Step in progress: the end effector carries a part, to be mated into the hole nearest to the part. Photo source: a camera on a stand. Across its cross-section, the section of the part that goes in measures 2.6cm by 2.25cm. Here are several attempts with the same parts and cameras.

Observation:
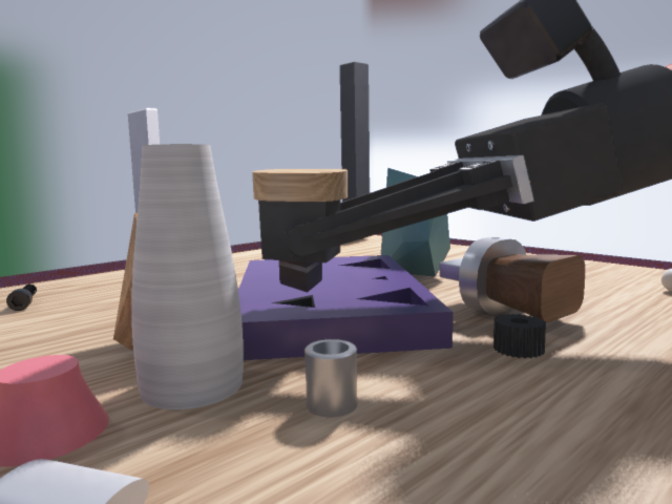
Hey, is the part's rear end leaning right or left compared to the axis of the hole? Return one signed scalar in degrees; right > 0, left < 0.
0.0
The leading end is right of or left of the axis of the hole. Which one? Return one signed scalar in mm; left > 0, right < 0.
-2.5
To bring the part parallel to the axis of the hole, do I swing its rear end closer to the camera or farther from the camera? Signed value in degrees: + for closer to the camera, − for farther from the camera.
-2.9
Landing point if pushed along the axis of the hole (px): (303, 305)
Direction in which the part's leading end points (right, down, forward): [0.02, 0.98, 0.20]
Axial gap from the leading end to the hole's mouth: 11.7 mm

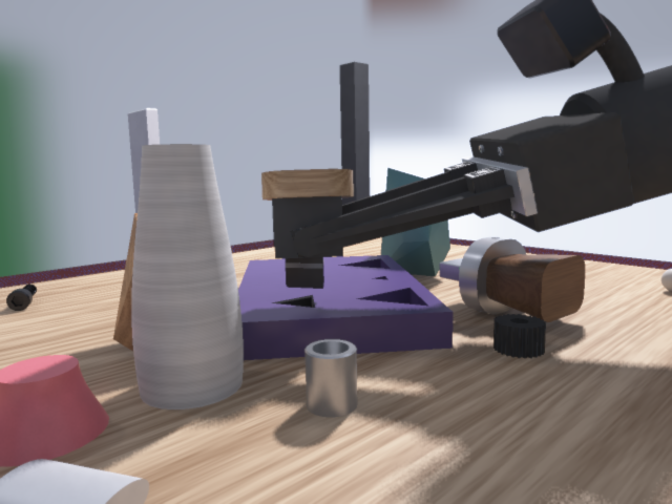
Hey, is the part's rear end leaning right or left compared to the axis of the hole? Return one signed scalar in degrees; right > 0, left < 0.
-0.4
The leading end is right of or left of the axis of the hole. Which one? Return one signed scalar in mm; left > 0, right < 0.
-7.4
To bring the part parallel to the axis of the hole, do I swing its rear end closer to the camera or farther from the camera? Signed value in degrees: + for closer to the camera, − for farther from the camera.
6.1
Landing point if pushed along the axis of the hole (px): (311, 304)
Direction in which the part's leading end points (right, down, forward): [0.03, 1.00, 0.04]
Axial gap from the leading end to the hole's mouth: 10.8 mm

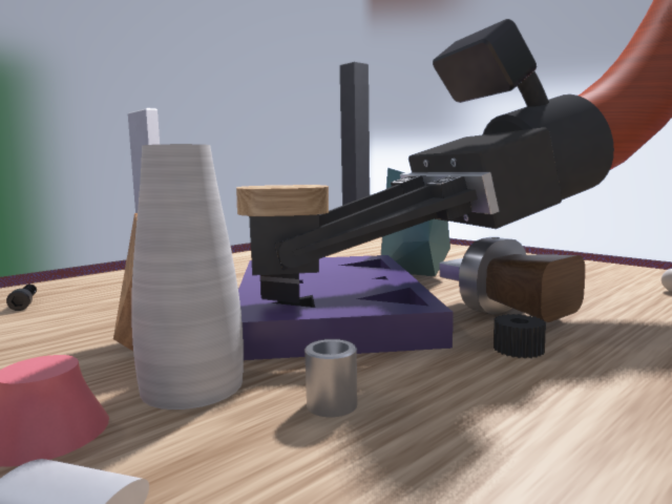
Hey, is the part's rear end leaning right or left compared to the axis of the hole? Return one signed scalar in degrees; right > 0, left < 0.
0.4
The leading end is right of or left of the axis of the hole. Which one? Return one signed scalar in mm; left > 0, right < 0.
8.1
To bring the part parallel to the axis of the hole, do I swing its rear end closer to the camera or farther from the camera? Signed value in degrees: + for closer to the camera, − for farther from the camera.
-0.7
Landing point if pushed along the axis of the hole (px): (286, 302)
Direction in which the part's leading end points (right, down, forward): [0.01, 0.99, 0.16]
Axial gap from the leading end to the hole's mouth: 2.6 mm

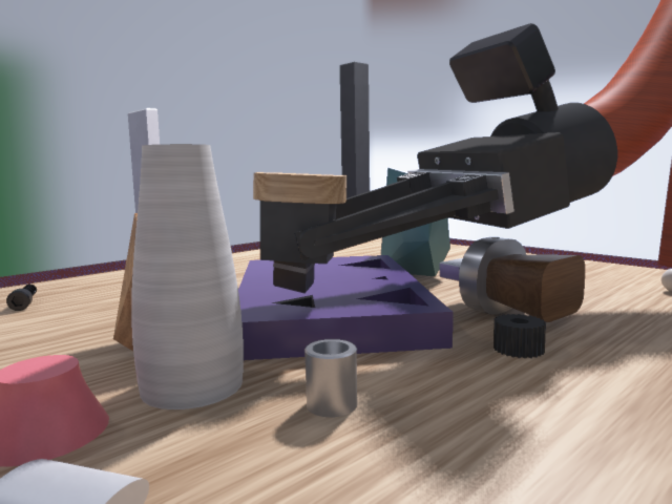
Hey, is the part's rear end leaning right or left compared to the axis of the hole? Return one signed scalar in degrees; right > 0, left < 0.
3.3
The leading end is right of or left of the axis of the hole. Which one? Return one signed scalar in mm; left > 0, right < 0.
0.9
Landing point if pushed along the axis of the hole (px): (298, 303)
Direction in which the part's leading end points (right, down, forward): [-0.04, 0.99, 0.14]
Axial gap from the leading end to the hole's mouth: 9.7 mm

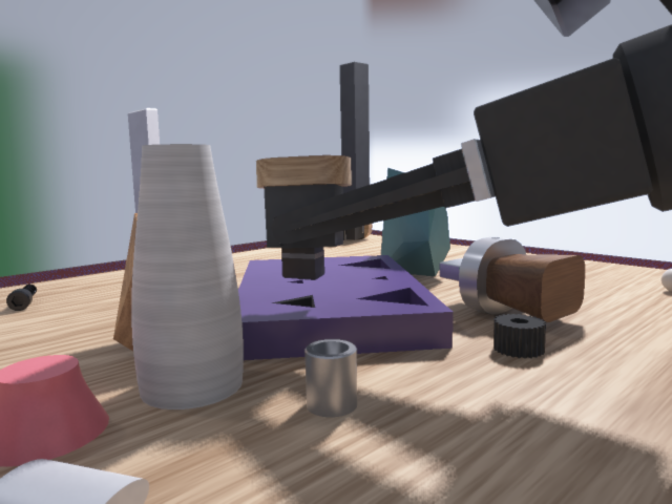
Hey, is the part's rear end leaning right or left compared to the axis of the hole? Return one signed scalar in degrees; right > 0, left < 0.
-0.1
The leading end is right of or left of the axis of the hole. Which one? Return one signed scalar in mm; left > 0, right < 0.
-5.2
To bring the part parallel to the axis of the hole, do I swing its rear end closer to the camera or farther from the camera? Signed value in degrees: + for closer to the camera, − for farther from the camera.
5.7
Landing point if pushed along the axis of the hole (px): (308, 308)
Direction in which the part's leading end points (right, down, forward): [0.03, 1.00, 0.05]
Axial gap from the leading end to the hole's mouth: 18.0 mm
